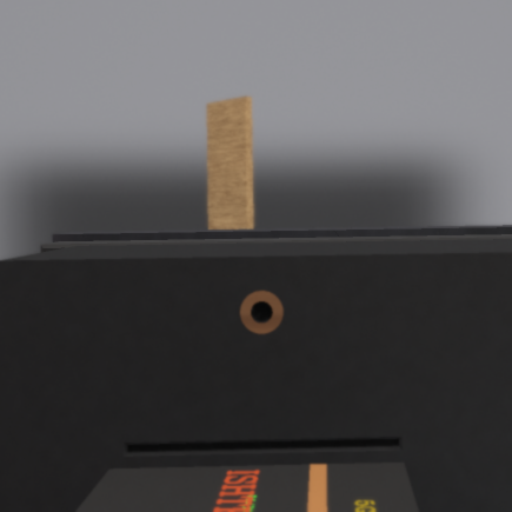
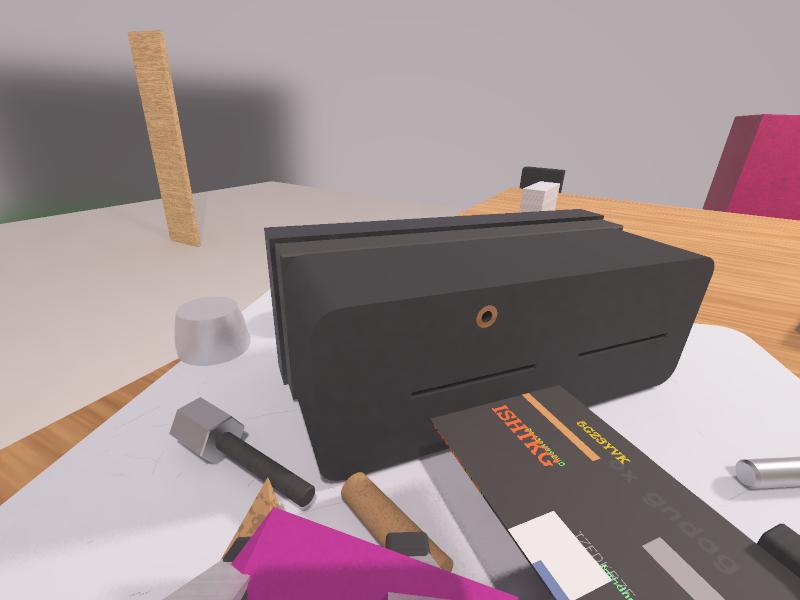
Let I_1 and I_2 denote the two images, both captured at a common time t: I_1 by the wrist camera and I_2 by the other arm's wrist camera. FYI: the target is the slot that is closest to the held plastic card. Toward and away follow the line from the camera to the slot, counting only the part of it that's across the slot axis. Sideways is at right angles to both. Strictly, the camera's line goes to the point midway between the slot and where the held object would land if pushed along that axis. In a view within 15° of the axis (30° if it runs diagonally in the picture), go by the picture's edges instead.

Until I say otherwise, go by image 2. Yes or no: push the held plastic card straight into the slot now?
Yes. It's lined up and straight, so slide it straight in.
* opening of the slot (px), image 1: (263, 446)
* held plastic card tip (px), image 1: (257, 467)
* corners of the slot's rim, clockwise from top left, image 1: (130, 445), (395, 439), (395, 447), (130, 453)
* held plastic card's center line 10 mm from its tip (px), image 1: (252, 486)
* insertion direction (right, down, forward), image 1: [-0.03, 0.01, 1.00]
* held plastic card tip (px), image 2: (498, 401)
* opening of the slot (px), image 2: (477, 380)
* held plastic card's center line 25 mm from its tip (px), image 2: (547, 451)
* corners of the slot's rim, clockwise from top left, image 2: (414, 393), (533, 365), (533, 368), (414, 397)
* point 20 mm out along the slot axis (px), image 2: (509, 413)
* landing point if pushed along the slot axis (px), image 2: (477, 379)
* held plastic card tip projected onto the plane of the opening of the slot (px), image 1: (262, 445)
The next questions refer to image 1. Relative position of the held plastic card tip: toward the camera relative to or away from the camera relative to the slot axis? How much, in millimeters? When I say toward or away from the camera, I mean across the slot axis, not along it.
toward, 0.3 mm
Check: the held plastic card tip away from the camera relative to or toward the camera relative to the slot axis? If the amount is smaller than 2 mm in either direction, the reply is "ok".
ok
